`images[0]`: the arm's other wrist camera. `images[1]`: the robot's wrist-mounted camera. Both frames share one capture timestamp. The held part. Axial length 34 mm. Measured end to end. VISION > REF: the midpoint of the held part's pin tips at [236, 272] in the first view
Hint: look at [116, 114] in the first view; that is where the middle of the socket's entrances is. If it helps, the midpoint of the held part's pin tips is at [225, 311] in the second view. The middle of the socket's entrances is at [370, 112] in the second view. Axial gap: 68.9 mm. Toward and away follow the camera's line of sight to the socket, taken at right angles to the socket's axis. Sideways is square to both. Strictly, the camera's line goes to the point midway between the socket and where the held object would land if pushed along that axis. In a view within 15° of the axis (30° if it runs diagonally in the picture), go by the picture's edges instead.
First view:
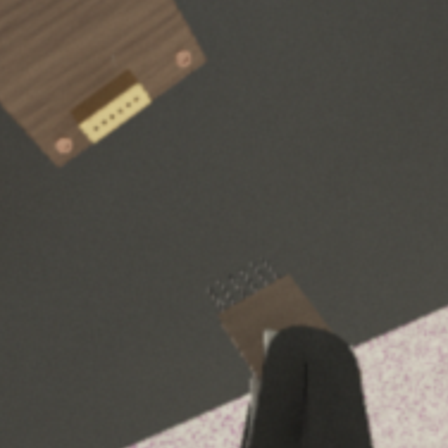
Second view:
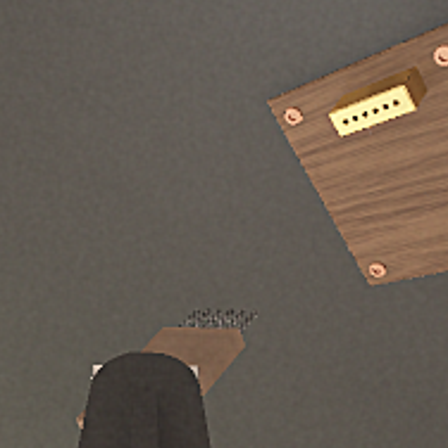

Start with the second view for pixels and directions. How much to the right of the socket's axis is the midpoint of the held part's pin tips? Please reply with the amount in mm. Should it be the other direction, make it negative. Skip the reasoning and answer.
-0.8
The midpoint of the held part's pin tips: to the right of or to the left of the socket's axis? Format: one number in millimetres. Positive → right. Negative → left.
-0.8
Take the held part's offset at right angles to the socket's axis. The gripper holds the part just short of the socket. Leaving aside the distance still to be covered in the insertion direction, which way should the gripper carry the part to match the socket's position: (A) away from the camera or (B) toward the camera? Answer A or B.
B
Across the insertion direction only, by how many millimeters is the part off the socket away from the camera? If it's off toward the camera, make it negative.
+1.5 mm
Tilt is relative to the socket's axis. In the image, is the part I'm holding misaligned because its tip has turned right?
Yes
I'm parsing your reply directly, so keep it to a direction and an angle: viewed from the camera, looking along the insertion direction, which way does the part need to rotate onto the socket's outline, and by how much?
counterclockwise 11°
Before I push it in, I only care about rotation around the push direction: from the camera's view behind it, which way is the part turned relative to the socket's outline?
Clockwise
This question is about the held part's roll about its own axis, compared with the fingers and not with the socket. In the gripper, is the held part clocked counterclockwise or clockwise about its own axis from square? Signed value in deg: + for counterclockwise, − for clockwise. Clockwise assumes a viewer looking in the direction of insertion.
26
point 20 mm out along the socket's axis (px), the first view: [144, 154]
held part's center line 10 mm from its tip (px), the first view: [260, 306]
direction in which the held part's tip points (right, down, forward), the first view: [-0.51, -0.72, 0.48]
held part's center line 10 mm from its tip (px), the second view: [197, 343]
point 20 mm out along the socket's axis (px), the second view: [336, 161]
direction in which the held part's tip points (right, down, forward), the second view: [0.56, -0.61, 0.57]
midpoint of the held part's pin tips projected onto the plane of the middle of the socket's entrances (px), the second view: [363, 115]
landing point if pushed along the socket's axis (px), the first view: [121, 110]
